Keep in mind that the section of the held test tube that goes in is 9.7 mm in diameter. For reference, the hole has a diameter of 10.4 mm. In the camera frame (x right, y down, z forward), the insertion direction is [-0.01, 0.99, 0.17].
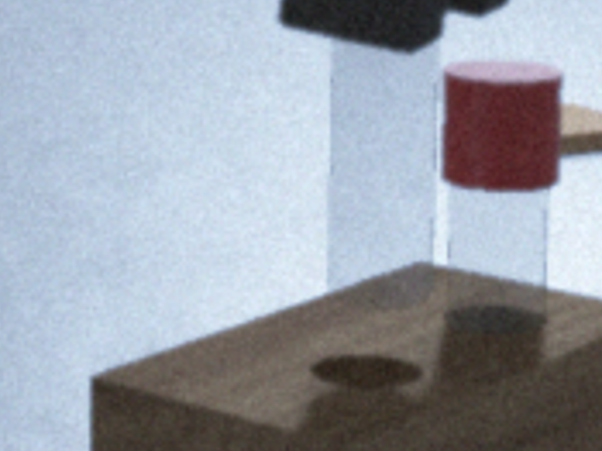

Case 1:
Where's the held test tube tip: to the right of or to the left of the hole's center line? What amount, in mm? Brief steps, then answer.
Leading end at (379, 296), hole at (366, 370)
Gap along the axis ≈ 6.4 mm
Pushed straight in, it lands at (378, 363)
Its miss has a component of 11.6 px to the right
Scale that way ≈ 10.86 px/mm
Offset = 11.6 / 10.86 = 1.1 mm
Answer: Right, 1.1 mm
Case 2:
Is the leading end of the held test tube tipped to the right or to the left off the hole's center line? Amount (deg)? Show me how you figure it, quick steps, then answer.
Leading end at (379, 296)
20 mm back along its center line: (384, 84)
If it were straight, that would be at (384, 84)
The difference has a component of 0.0 px to the left
At about 11.02 px/mm, that's 0.0 / 11.02 = 0.0 mm
Its tail end leans asin(0.0 / 20) = 0° that way
Answer: 0°
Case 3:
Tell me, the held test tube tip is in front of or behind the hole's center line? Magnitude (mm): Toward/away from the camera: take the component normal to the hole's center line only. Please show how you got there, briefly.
Leading end at (379, 296), hole at (366, 370)
Gap along the axis ≈ 6.4 mm
Pushed straight in, it lands at (378, 363)
Its miss has a component of 8.1 px away from the viewer
Scale that way ≈ 3.27 px/mm
Offset = 8.1 / 3.27 = 2.5 mm
Answer: Behind, 2.5 mm
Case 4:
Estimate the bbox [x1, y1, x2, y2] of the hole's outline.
[310, 354, 422, 388]
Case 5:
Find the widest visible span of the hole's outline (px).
113 px
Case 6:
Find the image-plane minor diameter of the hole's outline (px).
34 px
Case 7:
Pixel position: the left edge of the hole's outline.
(310, 369)
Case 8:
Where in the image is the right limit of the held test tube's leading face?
(427, 298)
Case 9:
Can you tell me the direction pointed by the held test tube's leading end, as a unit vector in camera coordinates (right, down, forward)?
[-0.01, 0.99, 0.17]
